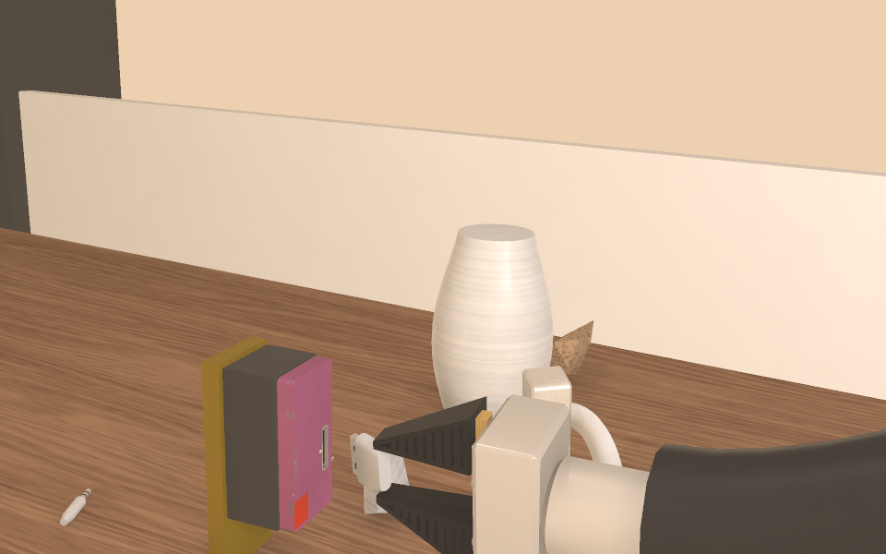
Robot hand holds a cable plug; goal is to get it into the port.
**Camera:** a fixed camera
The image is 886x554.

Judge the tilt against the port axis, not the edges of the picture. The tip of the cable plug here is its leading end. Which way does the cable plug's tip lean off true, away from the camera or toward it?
Away
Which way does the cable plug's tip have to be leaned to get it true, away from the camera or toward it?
Toward
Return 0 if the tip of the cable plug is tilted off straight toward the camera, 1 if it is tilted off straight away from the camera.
1
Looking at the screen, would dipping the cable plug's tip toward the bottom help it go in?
Yes
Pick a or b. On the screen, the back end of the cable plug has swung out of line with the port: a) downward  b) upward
a
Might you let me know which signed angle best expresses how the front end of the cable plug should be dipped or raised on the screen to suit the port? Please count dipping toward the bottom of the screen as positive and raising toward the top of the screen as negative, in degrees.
+12°
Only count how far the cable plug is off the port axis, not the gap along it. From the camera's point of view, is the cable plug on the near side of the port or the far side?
The far side.
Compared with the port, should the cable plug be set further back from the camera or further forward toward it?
Further forward
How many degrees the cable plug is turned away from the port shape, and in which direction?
7° counterclockwise
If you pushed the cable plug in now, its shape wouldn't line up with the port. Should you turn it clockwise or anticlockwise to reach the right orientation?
Turn it clockwise.
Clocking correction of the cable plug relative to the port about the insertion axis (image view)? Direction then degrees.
CW 7 deg
